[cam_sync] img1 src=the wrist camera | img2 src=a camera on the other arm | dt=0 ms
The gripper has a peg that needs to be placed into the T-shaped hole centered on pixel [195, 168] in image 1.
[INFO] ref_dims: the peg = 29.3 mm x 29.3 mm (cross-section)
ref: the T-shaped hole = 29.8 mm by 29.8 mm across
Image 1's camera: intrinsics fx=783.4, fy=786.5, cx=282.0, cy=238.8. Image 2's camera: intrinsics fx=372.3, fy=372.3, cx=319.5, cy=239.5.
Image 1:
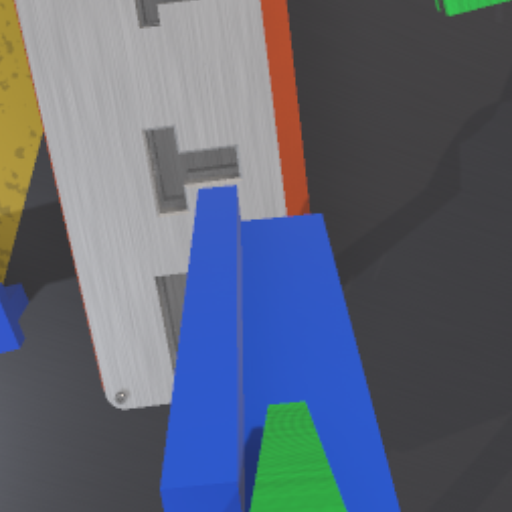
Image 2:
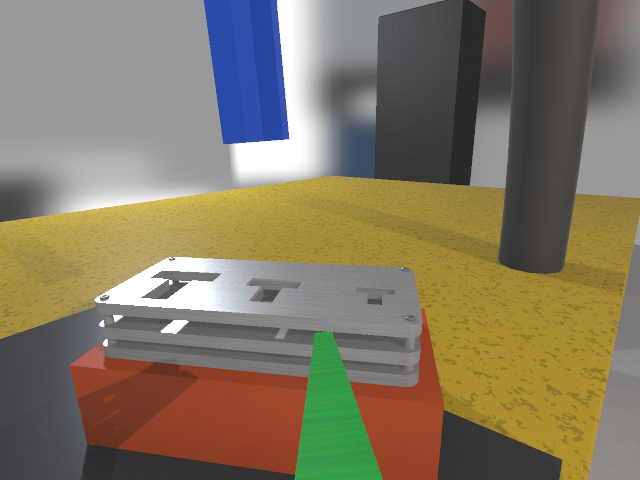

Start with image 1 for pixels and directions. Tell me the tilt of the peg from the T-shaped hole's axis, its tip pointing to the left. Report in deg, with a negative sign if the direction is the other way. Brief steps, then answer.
Tip at (264, 238)
50 mm back along its center line: (273, 345)
If it were straight, that would be at (271, 332)
The difference has a component of 2.9 px to the right
At about 5.26 px/mm, that's 2.9 / 5.26 = 0.6 mm
Its back end leans asin(0.6 / 50) = 1° that way, so its tip points to the left
Answer: 1

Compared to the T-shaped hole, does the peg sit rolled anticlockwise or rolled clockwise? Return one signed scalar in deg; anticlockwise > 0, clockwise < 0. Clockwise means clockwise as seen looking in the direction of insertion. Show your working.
Across its tip, its midline runs from (205, 244) to (323, 232)
Matched to the T-shaped hole, that would run from (205, 246) to (322, 231)
So it's rolled about 2° clockwise
Answer: -2

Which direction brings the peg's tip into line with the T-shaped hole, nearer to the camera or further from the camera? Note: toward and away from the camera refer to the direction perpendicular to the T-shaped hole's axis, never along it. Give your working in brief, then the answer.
Image 1: tip at (264, 238), T-shaped hole at (195, 168)
Image 2: tip at (248, 142), T-shaped hole at (269, 289)
Let g be the gap along the axis, d the offset away from image 1's camera, and s the offset to the right in image 1
s ≈ 21.4 mm
In image 1 it looks 13.2 mm out along the axis: 0.27 g + 0.95 d - 0.14 s = 13.2
In image 2 it looks 66.3 mm out along the axis: 0.92 g + 0.2 d - 0.33 s = 66.3
Solving: g = 81.0 mm, d = -6.0 mm
Answer: further

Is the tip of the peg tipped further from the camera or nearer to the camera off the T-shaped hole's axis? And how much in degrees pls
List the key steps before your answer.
If it were straight, the peg would be seen about 21° from end-on
It's seen about 24° from end-on
Its back end leans 24 - 21 = 3° further from the camera, so its tip points nearer to the camera
Answer: nearer, 3 degrees
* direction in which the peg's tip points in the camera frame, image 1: [-0.05, -0.41, 0.91]
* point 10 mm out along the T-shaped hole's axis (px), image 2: (268, 273)
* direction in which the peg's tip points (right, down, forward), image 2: [0.07, 0.96, 0.26]
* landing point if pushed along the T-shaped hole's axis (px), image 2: (259, 307)
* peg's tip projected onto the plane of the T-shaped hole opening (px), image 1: (258, 155)
